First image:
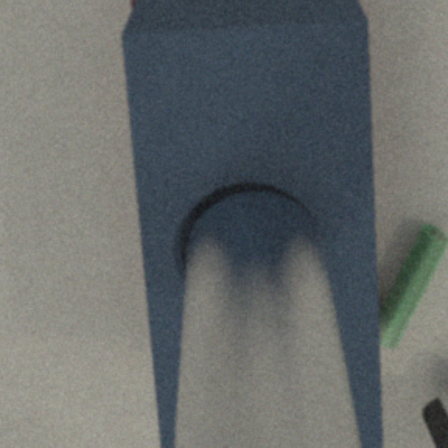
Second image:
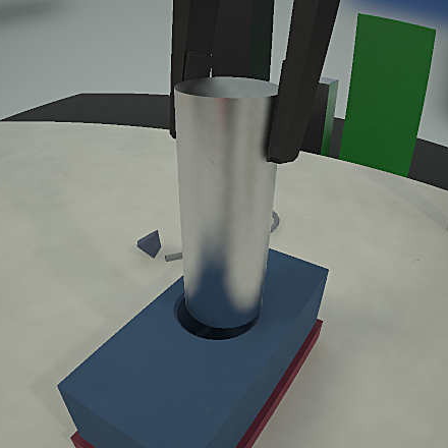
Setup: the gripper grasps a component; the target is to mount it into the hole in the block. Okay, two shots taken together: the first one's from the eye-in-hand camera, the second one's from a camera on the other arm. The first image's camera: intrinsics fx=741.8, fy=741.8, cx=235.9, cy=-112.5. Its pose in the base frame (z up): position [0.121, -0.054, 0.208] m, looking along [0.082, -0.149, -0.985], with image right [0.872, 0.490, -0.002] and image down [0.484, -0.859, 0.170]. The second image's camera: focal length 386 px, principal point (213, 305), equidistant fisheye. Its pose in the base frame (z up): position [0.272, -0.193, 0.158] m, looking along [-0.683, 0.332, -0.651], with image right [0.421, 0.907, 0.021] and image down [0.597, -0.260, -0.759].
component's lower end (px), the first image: (255, 251)
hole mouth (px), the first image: (248, 250)
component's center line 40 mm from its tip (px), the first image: (266, 429)
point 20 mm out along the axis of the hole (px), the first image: (249, 318)
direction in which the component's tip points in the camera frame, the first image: [-0.02, -0.23, 0.97]
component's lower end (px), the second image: (223, 299)
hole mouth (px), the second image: (216, 309)
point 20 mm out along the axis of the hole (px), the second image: (218, 265)
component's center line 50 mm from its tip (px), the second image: (226, 175)
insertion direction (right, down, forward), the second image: [-0.02, 0.76, 0.65]
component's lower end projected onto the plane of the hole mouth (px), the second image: (223, 307)
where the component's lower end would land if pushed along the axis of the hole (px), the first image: (254, 240)
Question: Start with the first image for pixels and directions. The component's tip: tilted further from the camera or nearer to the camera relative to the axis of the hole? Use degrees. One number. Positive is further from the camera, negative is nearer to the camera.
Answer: -3.5
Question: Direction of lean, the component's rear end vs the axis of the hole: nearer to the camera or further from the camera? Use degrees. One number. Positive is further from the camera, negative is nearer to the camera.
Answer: 3.5
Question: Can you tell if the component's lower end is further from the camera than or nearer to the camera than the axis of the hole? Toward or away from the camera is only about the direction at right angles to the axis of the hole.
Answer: nearer
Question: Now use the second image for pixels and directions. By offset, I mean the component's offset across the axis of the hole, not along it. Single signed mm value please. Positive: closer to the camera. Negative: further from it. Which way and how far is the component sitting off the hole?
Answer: -1
